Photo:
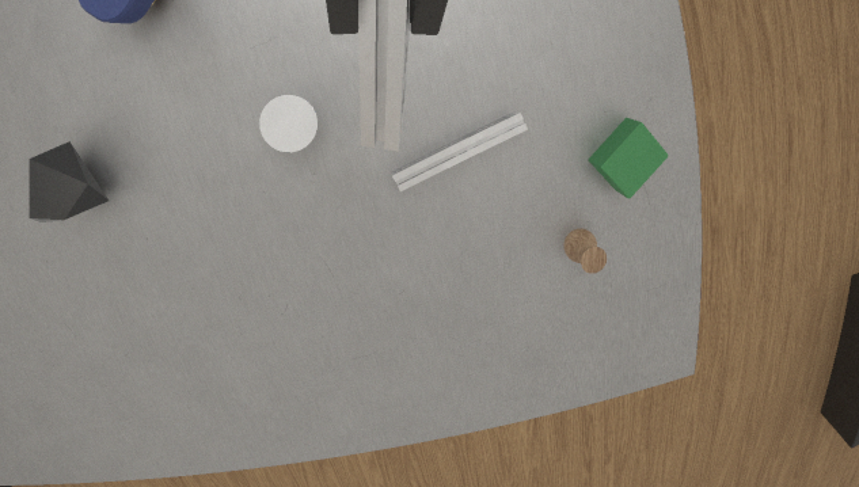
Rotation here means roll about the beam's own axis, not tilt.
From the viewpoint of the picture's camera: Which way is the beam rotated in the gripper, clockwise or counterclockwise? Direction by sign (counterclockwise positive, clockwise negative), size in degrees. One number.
-10.7
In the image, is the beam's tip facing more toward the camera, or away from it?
Away
